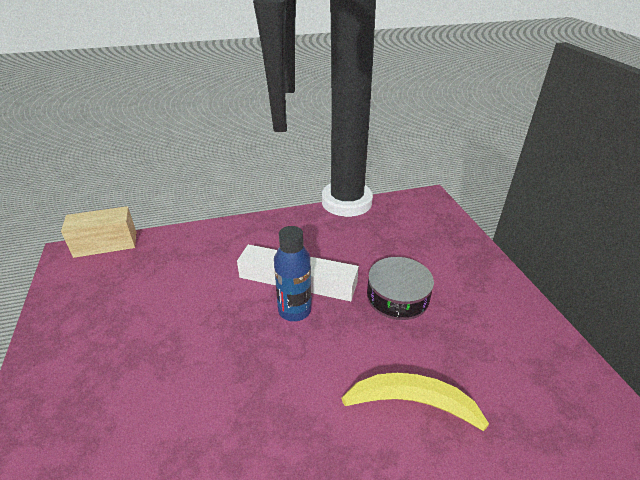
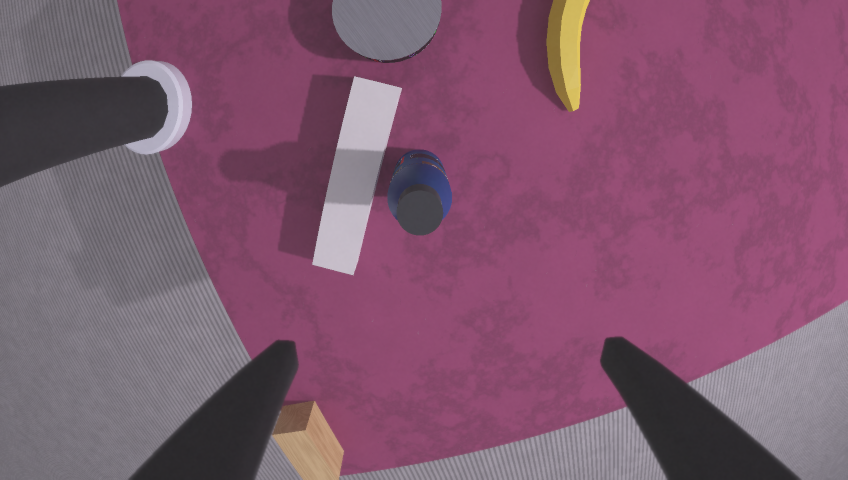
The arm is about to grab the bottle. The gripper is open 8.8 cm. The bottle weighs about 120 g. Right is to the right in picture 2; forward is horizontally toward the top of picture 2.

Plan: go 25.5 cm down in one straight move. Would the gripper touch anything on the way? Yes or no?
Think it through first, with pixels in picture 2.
Path of the gripper's tip: [454, 356] to [430, 176]
Height above the table: 27.5 cm to 2.1 cm
After 24.4 cm, a finger hits the bar at [373, 184].
Answer: Yes
